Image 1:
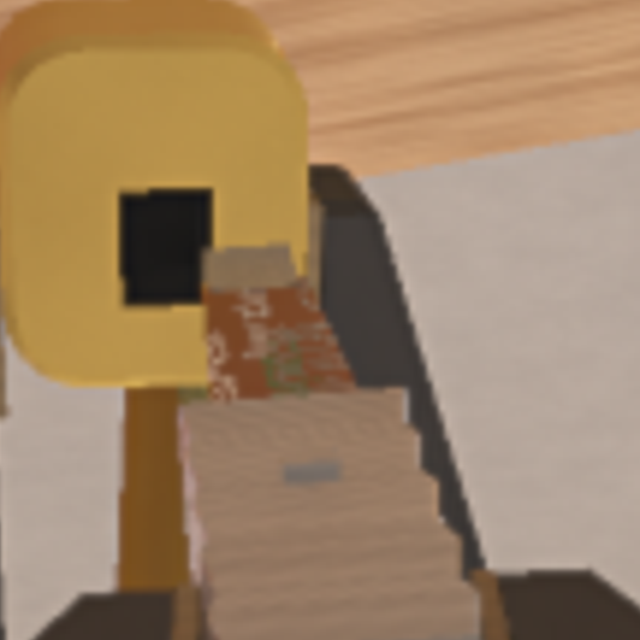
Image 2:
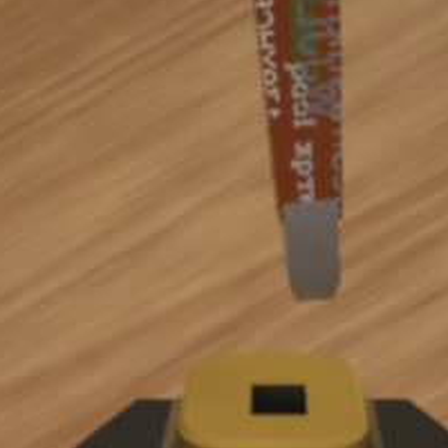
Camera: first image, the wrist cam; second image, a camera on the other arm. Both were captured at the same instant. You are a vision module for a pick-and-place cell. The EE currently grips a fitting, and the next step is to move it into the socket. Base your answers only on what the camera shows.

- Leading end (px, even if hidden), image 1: [247, 292]
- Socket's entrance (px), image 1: [166, 248]
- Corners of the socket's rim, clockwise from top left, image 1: [118, 190], [212, 187], [213, 305], [120, 308]
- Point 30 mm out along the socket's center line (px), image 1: [208, 360]
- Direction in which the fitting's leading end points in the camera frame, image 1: [-0.13, -0.48, 0.87]
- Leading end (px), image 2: [313, 293]
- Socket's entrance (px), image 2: [278, 399]
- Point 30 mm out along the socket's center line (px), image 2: [279, 217]
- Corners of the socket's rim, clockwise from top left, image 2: [251, 384], [305, 384], [307, 415], [249, 415]
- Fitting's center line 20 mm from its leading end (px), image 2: [304, 161]
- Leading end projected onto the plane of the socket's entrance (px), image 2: [310, 395]
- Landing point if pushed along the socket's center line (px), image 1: [220, 231]
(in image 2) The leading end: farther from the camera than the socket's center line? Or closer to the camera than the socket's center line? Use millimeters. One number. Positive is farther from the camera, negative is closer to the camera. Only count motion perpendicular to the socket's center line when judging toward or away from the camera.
1.8
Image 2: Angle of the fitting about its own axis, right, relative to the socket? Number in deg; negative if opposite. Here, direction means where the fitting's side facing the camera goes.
4
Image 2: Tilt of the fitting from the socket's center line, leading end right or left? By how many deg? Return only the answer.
5° right
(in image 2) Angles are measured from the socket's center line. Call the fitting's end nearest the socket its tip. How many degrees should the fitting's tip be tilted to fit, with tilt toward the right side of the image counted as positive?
-5°
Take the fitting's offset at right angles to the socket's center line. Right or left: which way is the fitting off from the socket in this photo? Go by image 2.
It's off to the right.
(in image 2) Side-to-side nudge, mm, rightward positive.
-5.3 mm
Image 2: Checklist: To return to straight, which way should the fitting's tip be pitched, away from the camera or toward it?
The tip should be pitched 2° away from the camera.
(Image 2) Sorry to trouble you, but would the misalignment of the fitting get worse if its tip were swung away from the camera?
No
